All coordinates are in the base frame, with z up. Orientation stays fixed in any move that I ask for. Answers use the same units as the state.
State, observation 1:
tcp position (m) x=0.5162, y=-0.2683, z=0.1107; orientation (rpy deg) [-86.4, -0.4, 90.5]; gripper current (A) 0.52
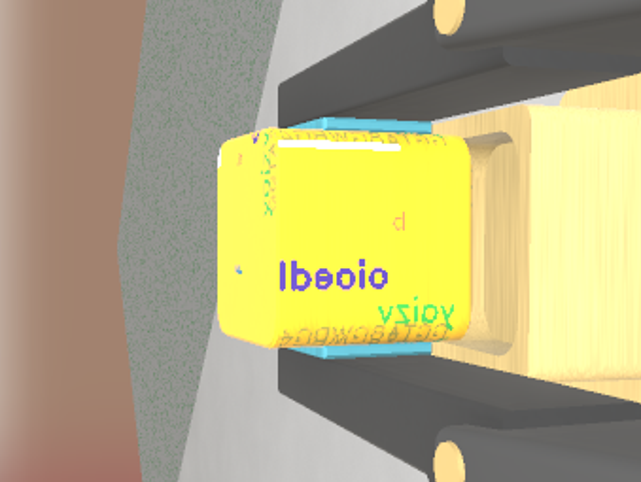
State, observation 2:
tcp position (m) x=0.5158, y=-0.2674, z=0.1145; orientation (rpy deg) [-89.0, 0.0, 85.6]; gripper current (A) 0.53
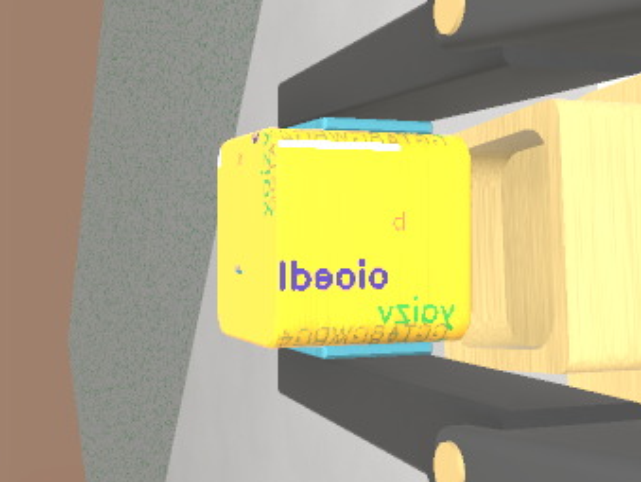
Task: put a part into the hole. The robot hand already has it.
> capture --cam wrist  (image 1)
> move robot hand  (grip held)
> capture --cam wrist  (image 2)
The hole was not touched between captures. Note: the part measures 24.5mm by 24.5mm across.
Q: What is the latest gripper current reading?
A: 0.53 A

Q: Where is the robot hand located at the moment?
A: x=0.5158, y=-0.2674, z=0.1145

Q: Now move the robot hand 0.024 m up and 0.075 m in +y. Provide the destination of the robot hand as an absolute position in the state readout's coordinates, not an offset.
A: x=0.5158, y=-0.1924, z=0.1385

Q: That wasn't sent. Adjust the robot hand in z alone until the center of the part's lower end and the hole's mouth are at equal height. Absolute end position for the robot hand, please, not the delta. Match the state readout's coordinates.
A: x=0.5158, y=-0.2674, z=0.1033
